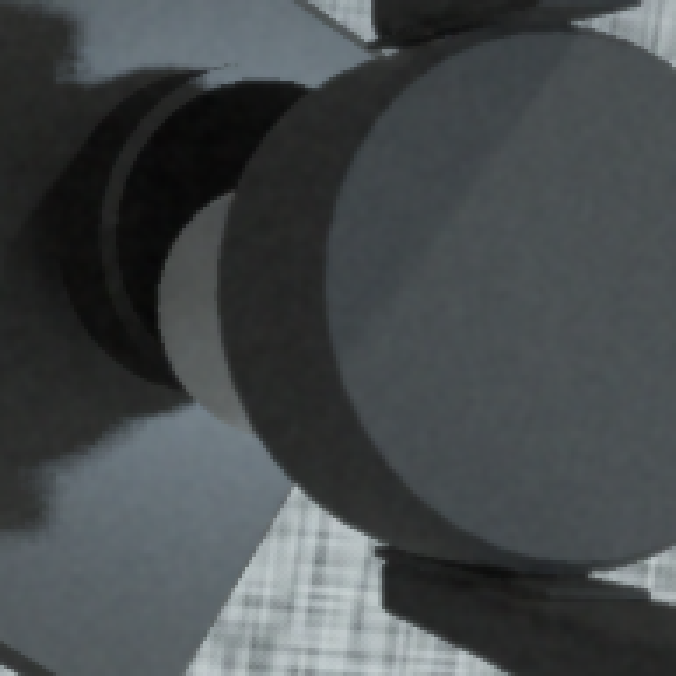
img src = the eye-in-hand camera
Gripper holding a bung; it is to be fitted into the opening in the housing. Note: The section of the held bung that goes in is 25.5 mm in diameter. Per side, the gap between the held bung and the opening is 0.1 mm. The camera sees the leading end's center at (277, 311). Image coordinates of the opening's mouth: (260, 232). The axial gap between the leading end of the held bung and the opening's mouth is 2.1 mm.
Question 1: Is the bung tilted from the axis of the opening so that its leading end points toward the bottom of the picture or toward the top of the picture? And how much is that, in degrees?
6° down

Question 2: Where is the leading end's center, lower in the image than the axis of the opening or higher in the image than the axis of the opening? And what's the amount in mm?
6.4 mm lower

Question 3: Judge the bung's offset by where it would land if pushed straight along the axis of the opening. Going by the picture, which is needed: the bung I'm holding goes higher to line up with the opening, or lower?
higher
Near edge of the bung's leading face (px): (158, 304)
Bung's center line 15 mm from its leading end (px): (423, 302)
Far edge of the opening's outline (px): (401, 241)
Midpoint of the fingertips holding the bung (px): (414, 298)
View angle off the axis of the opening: 36°
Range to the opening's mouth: 13.4 cm
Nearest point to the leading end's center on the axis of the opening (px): (278, 233)
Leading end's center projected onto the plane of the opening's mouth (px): (260, 309)
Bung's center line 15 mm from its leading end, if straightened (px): (422, 325)
